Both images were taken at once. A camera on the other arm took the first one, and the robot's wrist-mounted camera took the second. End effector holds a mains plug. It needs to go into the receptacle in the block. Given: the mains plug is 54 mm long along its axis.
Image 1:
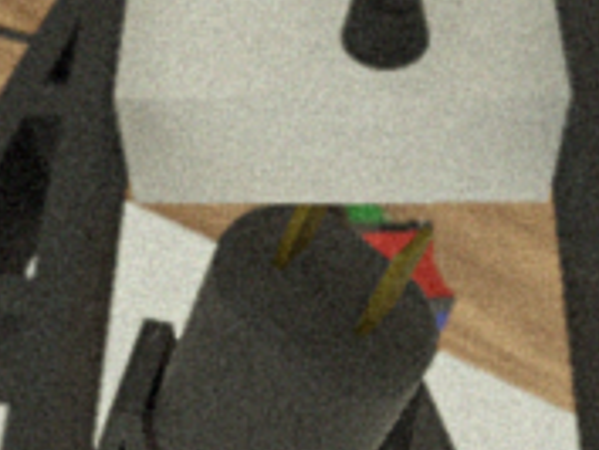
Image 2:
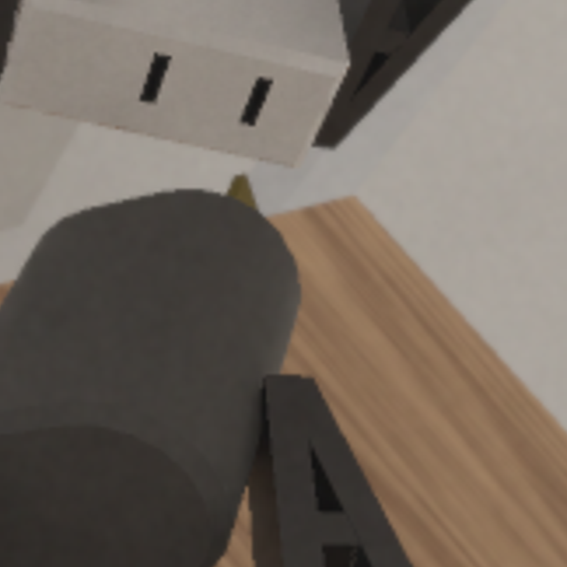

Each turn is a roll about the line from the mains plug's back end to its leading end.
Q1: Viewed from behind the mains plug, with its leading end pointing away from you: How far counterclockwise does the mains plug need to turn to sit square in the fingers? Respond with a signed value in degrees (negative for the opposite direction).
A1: -23
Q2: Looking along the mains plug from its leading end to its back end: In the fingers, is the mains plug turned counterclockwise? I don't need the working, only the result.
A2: No
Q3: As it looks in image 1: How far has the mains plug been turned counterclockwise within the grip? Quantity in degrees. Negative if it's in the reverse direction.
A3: -23
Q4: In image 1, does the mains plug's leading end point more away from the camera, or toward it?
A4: Toward
